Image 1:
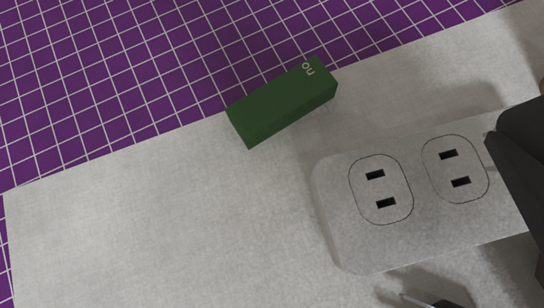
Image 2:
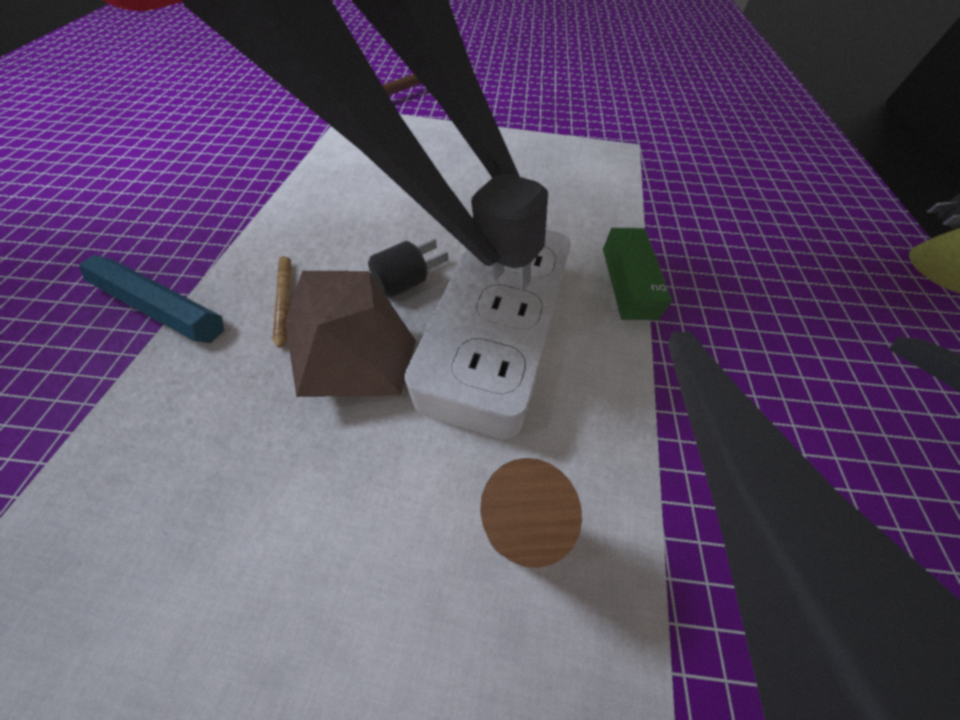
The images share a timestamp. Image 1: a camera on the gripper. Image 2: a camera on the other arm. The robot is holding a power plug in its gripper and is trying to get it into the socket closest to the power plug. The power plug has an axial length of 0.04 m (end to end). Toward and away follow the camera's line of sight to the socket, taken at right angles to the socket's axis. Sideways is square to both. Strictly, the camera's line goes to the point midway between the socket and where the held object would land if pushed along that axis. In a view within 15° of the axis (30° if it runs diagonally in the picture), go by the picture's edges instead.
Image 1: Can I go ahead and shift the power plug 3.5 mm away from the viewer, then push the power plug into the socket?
No. That move goes the wrong way. Tilt the power plug's back end 7 degrees toward the top of the picture, pivoting on its leading end. Turn it 18 degrees anticlockwise, as seen from its back end. Move the power plug 3.5 mm toward the viewer. Then slide it straight in.
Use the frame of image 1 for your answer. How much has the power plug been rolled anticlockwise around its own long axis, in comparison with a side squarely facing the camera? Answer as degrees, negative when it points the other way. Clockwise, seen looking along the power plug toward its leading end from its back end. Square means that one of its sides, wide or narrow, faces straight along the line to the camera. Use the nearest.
-16
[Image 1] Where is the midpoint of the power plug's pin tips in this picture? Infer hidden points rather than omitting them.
(491, 152)
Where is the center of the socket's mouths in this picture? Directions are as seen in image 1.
(454, 167)
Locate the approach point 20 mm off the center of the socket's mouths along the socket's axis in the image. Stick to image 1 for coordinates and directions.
(482, 155)
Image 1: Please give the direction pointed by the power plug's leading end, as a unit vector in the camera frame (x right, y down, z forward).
[0.03, 0.16, 0.99]
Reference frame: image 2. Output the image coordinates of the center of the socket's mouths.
(509, 306)
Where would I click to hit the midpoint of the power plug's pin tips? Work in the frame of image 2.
(511, 281)
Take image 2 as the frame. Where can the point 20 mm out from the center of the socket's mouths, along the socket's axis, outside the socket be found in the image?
(513, 275)
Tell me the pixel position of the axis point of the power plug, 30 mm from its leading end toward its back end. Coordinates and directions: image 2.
(510, 217)
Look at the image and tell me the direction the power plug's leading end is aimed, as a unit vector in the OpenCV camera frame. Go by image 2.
[0.10, 0.55, 0.83]
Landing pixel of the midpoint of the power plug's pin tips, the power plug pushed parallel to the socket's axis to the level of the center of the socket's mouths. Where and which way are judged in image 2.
(507, 311)
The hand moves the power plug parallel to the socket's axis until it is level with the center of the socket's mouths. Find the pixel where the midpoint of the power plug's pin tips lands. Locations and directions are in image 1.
(462, 165)
